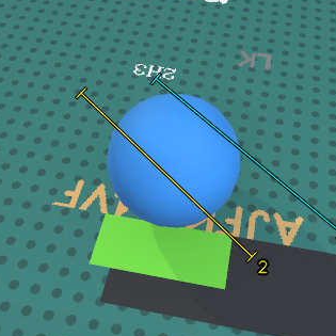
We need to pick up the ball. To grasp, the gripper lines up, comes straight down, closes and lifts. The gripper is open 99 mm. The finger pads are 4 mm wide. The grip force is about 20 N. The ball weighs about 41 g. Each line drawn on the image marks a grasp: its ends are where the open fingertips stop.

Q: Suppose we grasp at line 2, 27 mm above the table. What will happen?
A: It's held firmly, and lifts cleanly.
